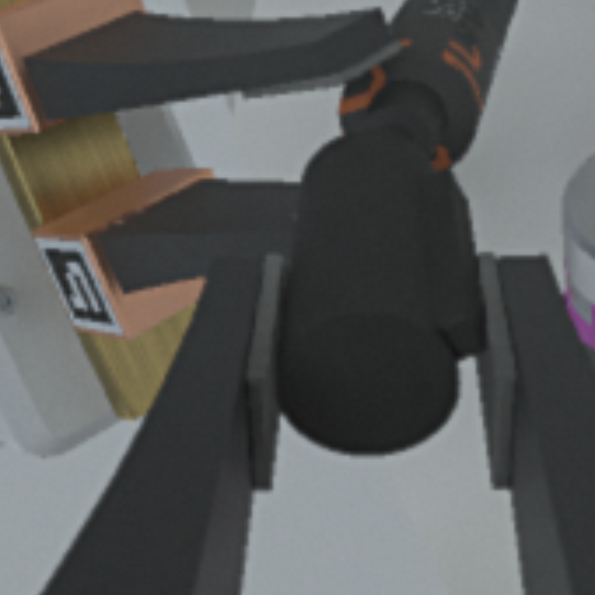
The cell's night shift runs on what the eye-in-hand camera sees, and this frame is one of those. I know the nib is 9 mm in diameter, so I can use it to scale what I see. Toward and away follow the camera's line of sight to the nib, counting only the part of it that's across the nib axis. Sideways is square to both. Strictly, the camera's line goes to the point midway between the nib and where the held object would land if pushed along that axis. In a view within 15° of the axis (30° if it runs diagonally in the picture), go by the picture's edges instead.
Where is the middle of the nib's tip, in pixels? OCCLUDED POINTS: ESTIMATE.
[384, 162]
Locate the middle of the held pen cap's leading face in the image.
[369, 190]
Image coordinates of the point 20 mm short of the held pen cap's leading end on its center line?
[368, 298]
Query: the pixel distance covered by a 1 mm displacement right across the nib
10.1
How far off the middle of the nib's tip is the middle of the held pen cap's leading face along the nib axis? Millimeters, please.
8.3 mm
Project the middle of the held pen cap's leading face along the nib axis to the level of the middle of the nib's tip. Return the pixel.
[384, 162]
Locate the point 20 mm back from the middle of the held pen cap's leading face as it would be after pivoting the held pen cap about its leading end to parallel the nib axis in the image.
[324, 276]
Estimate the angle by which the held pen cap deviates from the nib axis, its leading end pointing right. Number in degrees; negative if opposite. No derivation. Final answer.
-11
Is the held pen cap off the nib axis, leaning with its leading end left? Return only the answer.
yes
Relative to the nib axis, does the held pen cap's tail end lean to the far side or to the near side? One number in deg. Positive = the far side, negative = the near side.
+1
